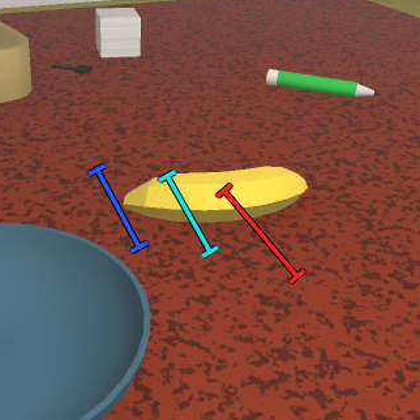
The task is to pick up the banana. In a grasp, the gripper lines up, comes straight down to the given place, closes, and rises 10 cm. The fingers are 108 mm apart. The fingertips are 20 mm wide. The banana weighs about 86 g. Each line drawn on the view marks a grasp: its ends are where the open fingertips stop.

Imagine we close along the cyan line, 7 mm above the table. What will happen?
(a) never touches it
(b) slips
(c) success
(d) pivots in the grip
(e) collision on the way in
c
